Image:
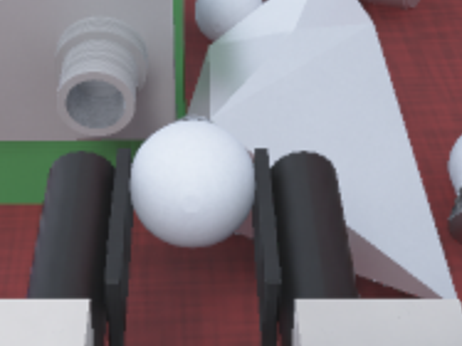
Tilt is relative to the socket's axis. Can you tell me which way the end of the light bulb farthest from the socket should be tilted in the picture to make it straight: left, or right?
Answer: Right
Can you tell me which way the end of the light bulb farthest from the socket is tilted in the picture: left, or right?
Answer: Left
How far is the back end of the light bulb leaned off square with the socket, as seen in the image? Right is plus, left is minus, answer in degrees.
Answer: -3°
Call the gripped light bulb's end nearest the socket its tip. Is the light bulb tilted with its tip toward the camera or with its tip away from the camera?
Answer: It's tilted 22° with its tip away from the camera.
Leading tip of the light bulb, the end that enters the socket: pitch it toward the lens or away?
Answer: Toward the lens
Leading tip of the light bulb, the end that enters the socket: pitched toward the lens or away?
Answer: Away
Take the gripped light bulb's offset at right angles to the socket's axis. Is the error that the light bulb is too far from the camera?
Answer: No
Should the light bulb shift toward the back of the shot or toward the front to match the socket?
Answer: Toward the back
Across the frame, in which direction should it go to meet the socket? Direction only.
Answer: left
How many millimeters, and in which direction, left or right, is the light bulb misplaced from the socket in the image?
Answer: 20.6 mm, right
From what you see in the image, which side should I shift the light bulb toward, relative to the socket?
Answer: The left
